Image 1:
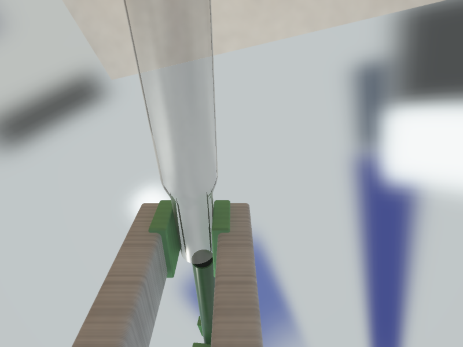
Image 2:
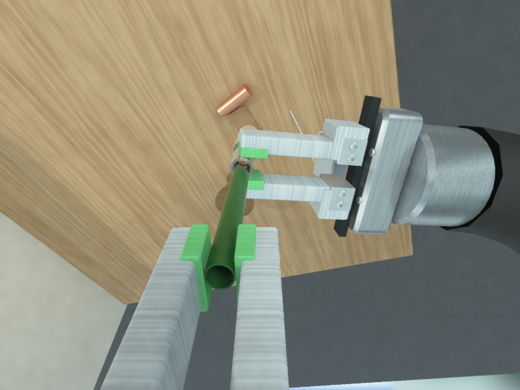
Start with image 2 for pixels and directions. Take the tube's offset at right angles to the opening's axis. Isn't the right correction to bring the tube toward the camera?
Yes

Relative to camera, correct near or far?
Near
